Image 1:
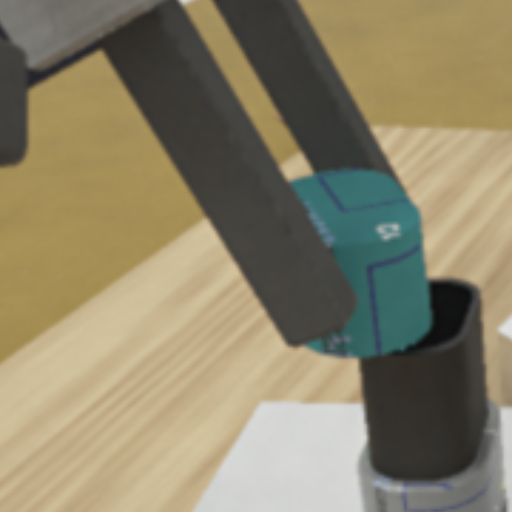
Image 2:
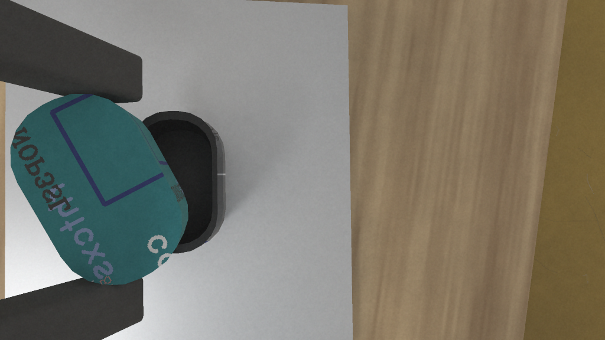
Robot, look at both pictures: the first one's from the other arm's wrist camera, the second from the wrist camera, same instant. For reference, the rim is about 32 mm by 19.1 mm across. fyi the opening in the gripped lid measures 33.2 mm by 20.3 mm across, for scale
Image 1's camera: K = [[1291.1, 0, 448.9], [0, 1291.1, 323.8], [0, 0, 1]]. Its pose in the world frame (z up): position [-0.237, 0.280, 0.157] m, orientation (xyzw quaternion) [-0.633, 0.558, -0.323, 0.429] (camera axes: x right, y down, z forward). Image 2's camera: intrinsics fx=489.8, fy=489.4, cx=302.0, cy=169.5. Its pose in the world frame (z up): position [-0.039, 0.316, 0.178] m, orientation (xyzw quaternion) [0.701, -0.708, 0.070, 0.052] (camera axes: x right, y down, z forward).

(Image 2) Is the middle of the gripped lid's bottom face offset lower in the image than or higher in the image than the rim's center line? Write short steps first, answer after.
Leading end at (120, 186), rim at (174, 181)
Gap along the axis ≈ 0.6 mm
Pushed straight on, it lands at (120, 186)
Its miss has a component of 4.1 px down in the image
Scale that way ≈ 4.49 px/mm
Offset = 4.1 / 4.49 = 0.9 mm
Final answer: Lower
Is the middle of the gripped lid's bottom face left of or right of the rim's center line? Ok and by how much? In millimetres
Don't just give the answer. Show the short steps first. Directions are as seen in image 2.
Leading end at (120, 186), rim at (174, 181)
Gap along the axis ≈ 0.6 mm
Pushed straight on, it lands at (120, 186)
Its miss has a component of 53.3 px left
Scale that way ≈ 4.67 px/mm
Offset = 53.3 / 4.67 = 11.4 mm
Final answer: 11.4 mm left
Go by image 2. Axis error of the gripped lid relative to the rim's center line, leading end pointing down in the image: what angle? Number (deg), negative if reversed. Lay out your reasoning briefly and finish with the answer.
Leading end at (120, 186)
10 mm back along its center line: (110, 187)
If it were straight, that would be at (110, 186)
The difference has a component of 1.5 px down in the image
At about 5.03 px/mm, that's 1.5 / 5.03 = 0.3 mm
Its rear end leans asin(0.3 / 10) = 2° that way, so its leading end points up in the image
Final answer: -2
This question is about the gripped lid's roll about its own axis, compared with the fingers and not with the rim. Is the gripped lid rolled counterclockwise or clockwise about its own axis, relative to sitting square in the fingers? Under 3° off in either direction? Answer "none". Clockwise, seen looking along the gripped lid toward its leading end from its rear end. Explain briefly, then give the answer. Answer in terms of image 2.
Across its leading end, its midline runs from (79, 114) to (159, 255)
Square in the fingers, that would run from (119, 105) to (120, 266)
So it's rolled about 28° counterclockwise
Final answer: Counterclockwise
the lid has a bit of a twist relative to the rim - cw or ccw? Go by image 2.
ccw
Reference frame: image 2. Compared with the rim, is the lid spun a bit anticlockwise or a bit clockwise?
anticlockwise
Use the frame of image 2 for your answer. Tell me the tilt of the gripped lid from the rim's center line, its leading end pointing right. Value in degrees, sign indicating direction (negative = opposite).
0
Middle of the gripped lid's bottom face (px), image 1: (354, 311)
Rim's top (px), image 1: (420, 313)
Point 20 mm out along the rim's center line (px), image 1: (410, 204)
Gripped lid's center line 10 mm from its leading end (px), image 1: (348, 259)
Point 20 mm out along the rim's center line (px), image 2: (164, 181)
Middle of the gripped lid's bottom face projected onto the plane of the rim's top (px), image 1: (355, 315)
